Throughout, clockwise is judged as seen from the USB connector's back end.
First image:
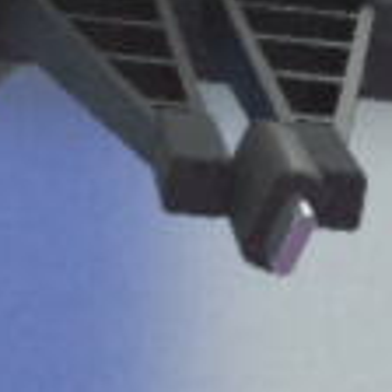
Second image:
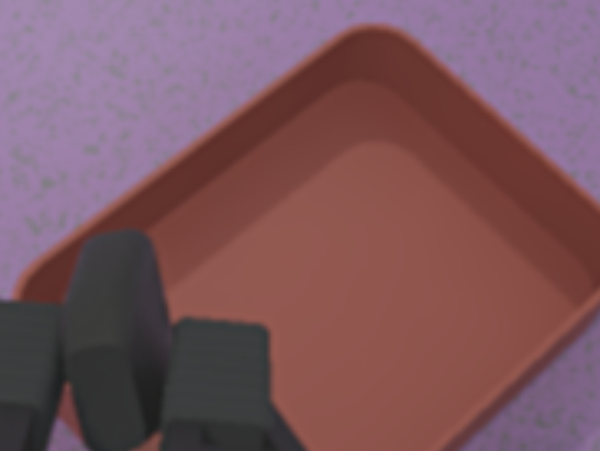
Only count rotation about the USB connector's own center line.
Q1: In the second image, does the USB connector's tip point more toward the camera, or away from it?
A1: away
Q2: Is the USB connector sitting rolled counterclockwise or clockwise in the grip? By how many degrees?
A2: 17° counterclockwise
